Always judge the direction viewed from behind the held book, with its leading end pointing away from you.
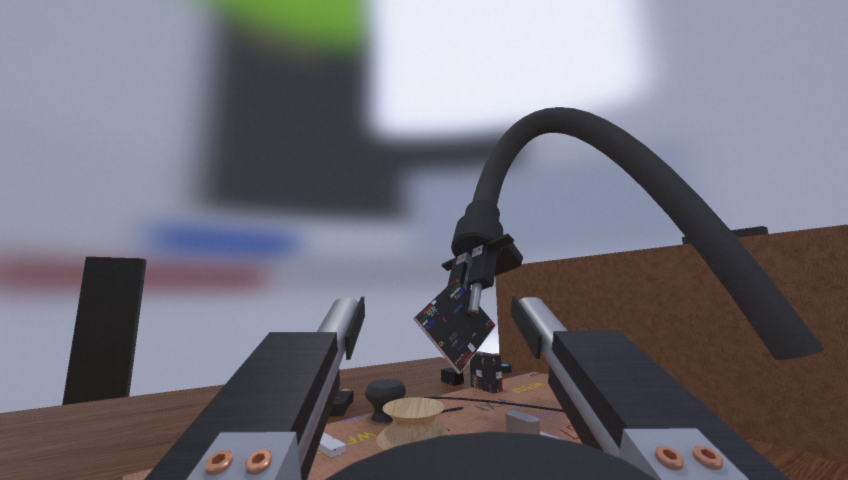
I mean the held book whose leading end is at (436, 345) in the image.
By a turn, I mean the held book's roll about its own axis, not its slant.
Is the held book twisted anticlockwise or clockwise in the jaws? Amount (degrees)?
12° clockwise
